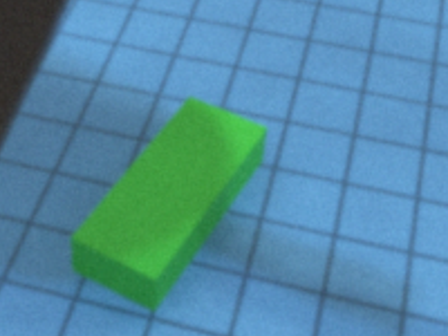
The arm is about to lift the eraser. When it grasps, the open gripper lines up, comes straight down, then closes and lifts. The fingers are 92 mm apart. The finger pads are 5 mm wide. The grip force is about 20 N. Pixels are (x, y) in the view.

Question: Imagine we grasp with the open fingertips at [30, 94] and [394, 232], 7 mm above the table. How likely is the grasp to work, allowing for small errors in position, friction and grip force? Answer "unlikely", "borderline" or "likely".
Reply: likely
